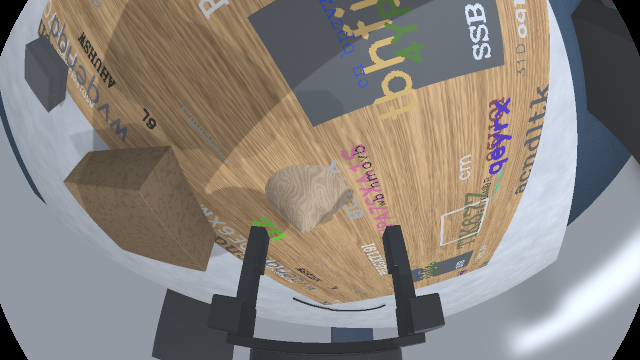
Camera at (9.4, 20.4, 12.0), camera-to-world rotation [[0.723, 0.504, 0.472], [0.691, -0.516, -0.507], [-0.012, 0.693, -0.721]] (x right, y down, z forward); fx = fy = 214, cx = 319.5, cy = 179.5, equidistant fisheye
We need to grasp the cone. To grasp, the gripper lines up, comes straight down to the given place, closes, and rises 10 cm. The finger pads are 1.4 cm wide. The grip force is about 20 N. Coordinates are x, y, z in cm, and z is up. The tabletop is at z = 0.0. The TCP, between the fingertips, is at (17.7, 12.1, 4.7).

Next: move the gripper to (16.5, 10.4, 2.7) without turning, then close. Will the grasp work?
No.
